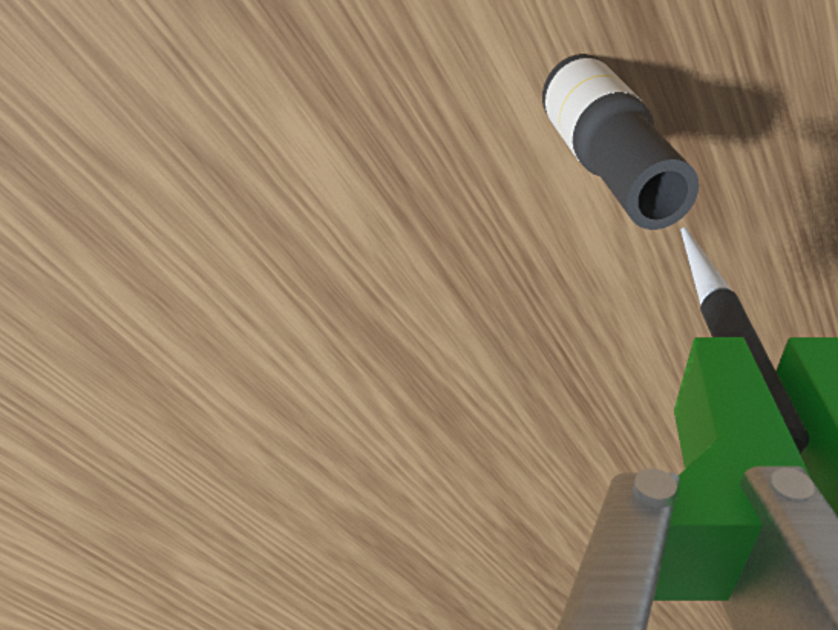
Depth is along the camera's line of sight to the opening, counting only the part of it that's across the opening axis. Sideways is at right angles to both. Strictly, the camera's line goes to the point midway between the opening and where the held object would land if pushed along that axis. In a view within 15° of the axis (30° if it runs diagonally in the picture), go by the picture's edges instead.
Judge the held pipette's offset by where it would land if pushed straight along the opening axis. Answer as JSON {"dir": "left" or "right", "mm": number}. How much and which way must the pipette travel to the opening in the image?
{"dir": "right", "mm": 0.9}
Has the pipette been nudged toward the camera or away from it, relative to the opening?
Away from it
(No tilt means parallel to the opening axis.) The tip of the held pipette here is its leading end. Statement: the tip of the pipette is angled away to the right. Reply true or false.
true
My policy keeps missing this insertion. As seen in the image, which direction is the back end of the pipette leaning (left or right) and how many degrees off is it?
Left, 7 degrees
